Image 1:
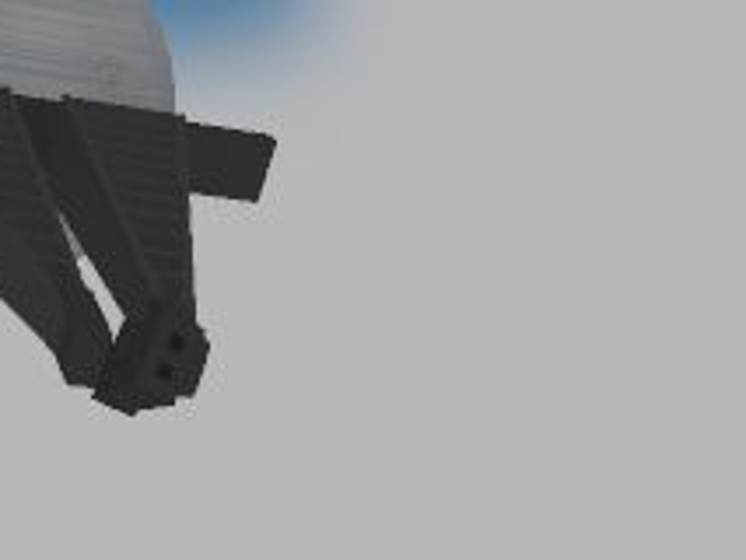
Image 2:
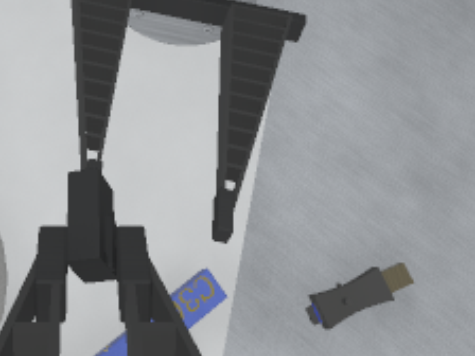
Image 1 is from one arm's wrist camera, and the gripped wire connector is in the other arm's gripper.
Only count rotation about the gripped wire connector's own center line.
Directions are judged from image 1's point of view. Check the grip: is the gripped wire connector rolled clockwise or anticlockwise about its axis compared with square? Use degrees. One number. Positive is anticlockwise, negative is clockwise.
-18

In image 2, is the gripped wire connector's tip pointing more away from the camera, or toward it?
Away
